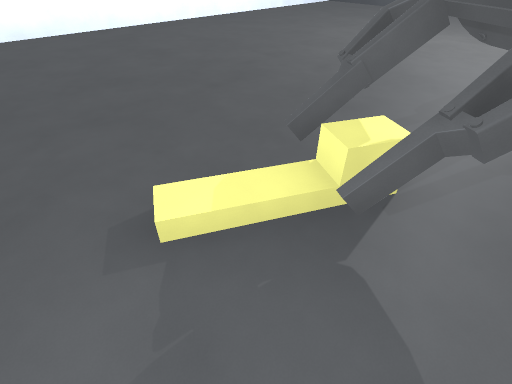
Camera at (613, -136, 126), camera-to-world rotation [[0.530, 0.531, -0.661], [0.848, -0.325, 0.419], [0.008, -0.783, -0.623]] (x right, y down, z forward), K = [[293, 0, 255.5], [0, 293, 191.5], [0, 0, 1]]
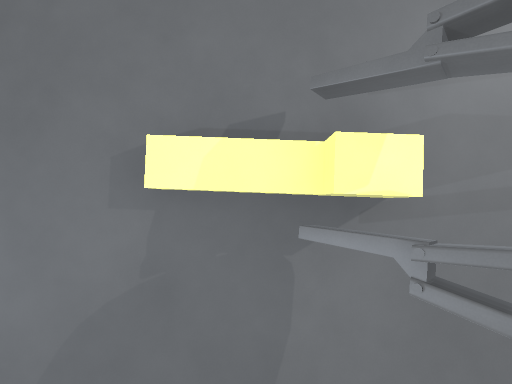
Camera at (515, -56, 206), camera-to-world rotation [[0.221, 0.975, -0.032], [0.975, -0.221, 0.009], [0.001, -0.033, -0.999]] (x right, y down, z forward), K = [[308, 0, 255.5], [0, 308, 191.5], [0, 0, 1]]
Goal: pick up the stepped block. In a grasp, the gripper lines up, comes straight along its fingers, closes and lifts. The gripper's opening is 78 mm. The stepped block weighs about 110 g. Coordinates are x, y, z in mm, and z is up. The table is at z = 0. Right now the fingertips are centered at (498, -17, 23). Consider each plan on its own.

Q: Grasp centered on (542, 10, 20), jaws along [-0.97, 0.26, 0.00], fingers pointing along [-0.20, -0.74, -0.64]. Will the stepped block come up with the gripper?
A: No

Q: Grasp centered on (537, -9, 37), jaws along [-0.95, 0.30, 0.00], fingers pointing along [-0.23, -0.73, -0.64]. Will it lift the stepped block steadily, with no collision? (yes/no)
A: no

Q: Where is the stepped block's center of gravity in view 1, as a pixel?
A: (308, 176)

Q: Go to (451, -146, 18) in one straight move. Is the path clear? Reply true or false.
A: true

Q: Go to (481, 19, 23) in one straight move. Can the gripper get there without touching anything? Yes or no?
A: No

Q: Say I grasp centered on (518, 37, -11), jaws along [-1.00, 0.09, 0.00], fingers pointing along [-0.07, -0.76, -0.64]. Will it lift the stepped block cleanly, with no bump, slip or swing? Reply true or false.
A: false
